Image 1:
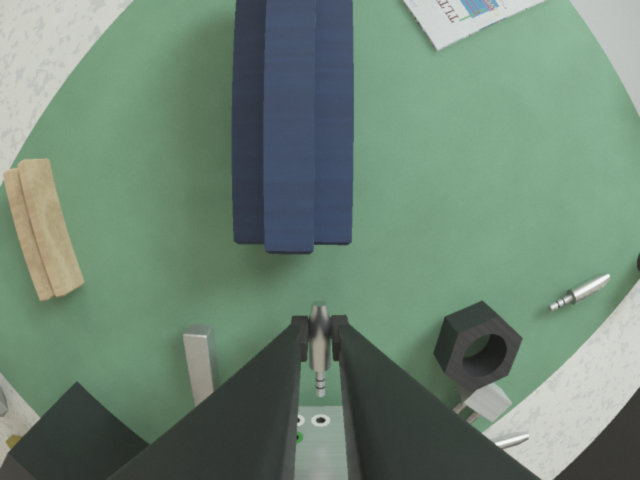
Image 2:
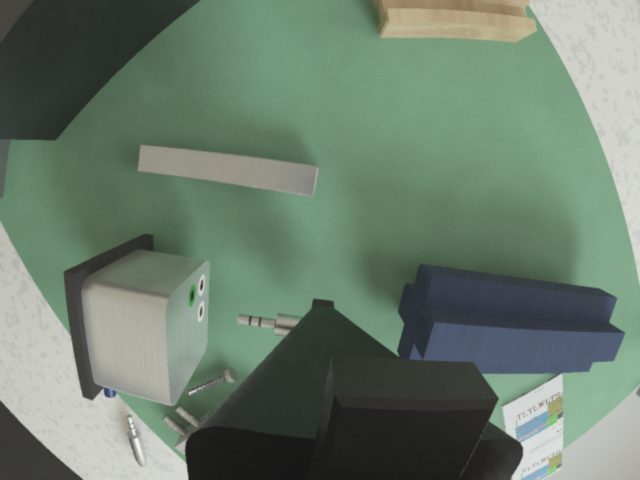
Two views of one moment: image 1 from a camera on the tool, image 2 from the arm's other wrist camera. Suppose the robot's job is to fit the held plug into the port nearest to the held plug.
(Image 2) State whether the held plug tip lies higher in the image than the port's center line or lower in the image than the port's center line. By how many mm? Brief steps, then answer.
Tip at (237, 318), port at (201, 311)
Gap along the axis ≈ 13.9 mm
Pushed straight in, it lands at (200, 312)
Its miss has a component of 0.6 px toward the bottom of the picture
Scale that way ≈ 2.73 px/mm
Offset = 0.6 / 2.73 = 0.2 mm
=> 0.2 mm lower
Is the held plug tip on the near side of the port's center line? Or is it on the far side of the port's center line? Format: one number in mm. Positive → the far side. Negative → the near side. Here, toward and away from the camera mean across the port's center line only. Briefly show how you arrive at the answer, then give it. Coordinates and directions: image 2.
Image 2: tip at (237, 318), port at (201, 311)
Image 1: tip at (320, 395), port at (320, 420)
Let g be the gap along the axis, d the offset away from image 2's camera, and s the offset downward in image 2
s ≈ 0.2 mm
In image 2 it looks 13.3 mm out along the axis: 0.96 g + 0.27 d = 13.3
In image 1 it looks 0.0 mm across the axis (right is positive): 0.45 d + 0.89 s = 0.0
Solving: g = 14.0 mm, d = -0.4 mm
=> -0.4
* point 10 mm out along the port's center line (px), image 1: (320, 402)
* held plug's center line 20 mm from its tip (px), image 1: (319, 352)
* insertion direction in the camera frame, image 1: [0.02, 0.98, 0.20]
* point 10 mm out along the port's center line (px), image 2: (227, 316)
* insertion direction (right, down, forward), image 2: [-0.99, -0.13, -0.01]
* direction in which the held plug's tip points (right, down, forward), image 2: [-0.99, -0.13, -0.01]
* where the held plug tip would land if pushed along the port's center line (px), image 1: (320, 421)
